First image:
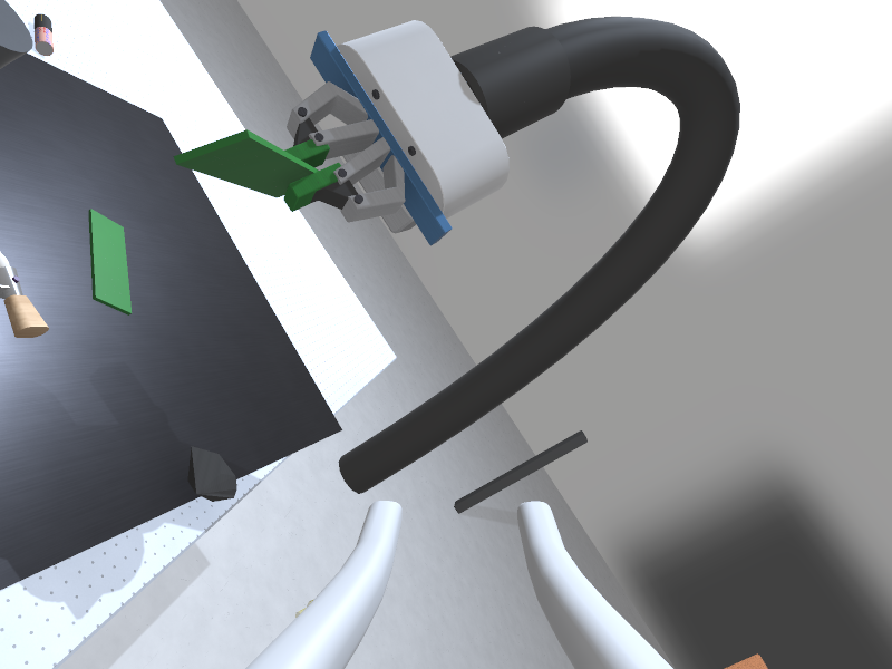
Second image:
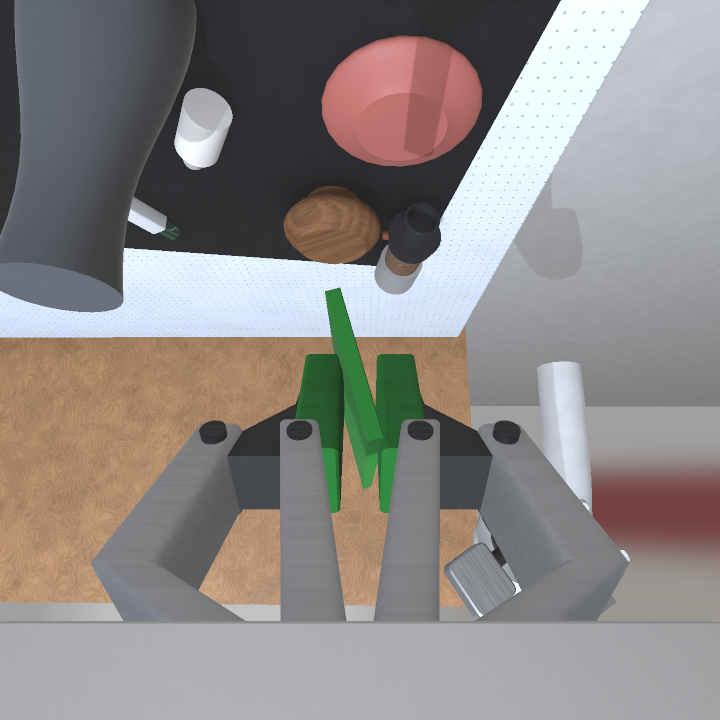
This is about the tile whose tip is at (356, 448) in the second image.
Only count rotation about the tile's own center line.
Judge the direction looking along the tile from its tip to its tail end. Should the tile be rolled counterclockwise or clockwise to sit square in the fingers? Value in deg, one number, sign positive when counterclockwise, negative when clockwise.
+15.4

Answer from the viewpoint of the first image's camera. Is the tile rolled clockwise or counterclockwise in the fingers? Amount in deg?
Clockwise, 15.4°

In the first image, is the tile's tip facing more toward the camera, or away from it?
Toward

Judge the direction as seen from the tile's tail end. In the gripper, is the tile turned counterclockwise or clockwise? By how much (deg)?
Counterclockwise, 15.4°
